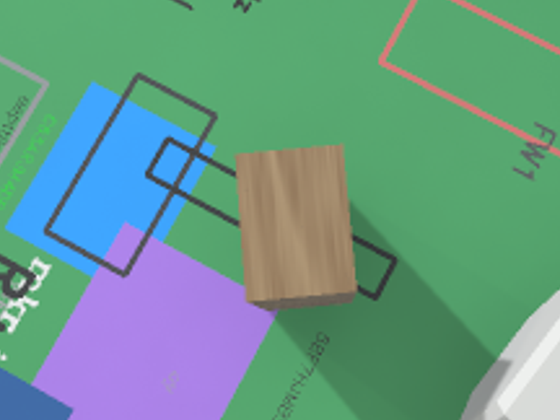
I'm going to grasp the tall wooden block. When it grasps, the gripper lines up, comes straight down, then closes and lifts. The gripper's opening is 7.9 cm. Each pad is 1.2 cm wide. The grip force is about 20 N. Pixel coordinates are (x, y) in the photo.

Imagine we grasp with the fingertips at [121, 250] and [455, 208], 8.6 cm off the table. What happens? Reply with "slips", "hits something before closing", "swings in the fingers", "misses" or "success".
misses
